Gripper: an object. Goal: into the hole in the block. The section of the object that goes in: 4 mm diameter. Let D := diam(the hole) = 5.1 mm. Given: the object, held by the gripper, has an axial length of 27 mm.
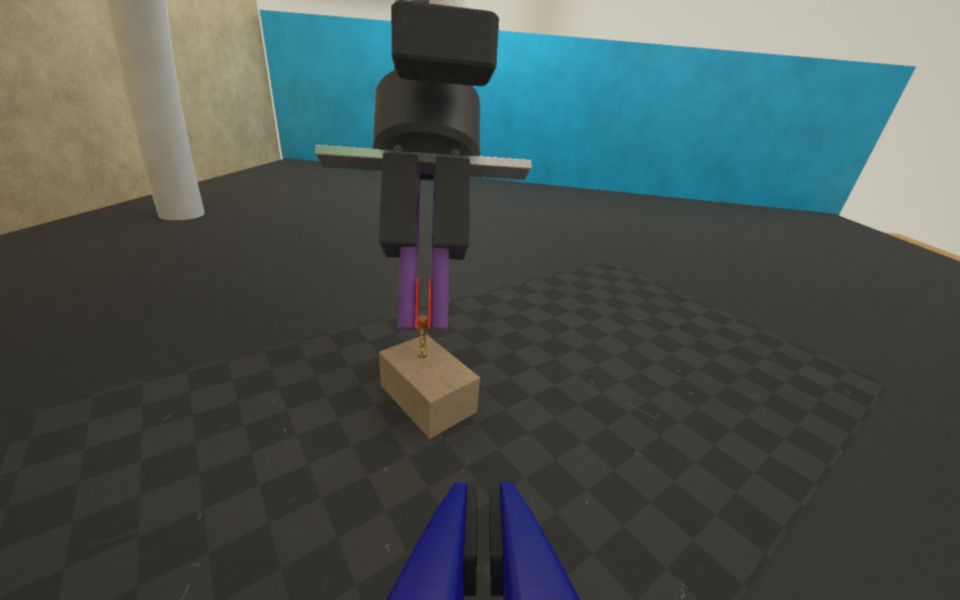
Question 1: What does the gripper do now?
It's lined up and straight, so slide it straight in.
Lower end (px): (422, 354)
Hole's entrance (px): (422, 355)
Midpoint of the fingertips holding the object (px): (422, 329)
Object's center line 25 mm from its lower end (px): (423, 320)
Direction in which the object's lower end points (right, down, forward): [-0.08, 0.88, 0.47]
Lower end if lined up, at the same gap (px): (422, 354)
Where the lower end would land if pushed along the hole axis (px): (422, 355)
